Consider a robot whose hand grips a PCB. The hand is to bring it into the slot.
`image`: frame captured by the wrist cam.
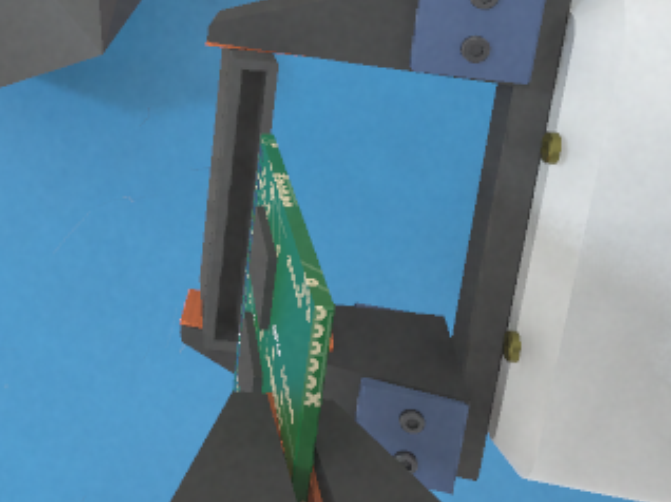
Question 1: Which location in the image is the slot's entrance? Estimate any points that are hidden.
[239, 212]

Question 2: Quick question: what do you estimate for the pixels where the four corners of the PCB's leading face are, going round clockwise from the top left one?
[260, 135], [273, 136], [238, 438], [227, 437]

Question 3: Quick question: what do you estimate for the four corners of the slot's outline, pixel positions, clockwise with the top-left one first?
[242, 70], [267, 72], [237, 342], [214, 340]

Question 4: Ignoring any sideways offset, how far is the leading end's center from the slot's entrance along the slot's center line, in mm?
25 mm

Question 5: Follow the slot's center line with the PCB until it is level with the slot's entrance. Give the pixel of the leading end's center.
[235, 215]

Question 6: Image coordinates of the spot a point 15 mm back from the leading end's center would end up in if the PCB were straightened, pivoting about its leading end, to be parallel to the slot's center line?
[260, 359]

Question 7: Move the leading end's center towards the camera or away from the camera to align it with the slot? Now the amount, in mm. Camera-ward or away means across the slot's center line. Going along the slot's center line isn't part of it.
1 mm towards
